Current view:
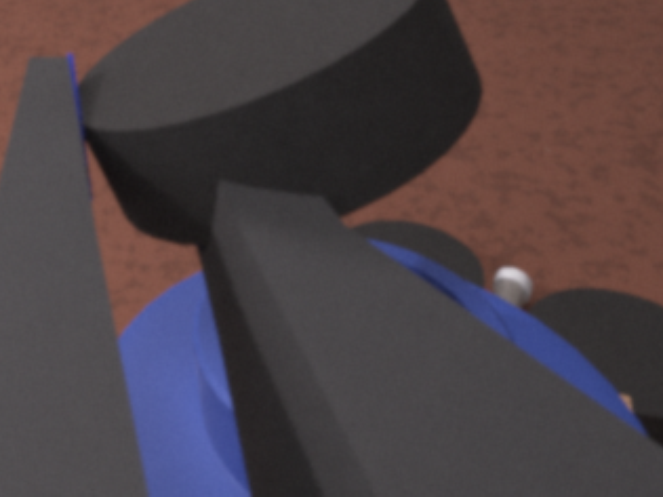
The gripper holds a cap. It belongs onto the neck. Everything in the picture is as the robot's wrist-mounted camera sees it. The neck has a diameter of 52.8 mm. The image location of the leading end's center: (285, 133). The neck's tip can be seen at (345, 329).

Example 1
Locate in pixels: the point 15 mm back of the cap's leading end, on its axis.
(246, 50)

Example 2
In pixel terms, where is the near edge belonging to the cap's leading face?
(276, 239)

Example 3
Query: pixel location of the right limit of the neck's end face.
(511, 345)

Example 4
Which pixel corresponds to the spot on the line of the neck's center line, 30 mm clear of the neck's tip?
(341, 187)

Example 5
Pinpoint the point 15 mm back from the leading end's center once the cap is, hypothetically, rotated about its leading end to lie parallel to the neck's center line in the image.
(280, 48)

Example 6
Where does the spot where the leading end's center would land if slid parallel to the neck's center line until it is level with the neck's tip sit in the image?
(296, 336)

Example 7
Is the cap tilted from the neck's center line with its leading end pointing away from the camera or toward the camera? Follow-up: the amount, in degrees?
Toward, 5.3 degrees

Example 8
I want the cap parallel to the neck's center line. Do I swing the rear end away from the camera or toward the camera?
Toward

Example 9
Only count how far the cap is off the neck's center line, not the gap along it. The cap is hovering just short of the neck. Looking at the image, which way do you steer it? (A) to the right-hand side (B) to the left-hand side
A

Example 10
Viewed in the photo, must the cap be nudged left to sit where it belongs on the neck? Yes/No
No

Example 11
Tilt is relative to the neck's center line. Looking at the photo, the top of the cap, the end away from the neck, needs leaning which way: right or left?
right

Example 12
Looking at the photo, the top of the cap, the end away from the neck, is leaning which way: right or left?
left

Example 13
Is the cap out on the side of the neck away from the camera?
No

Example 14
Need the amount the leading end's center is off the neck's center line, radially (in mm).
8.6 mm
